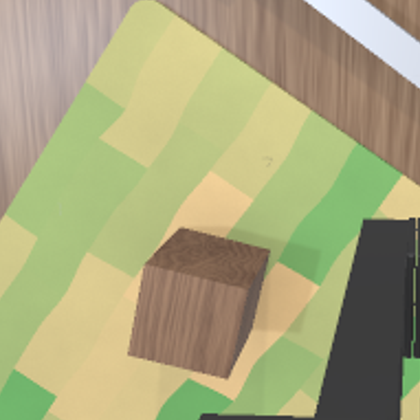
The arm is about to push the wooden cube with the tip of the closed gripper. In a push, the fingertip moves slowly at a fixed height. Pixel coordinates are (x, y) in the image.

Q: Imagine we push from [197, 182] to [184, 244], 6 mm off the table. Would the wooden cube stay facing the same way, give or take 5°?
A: No
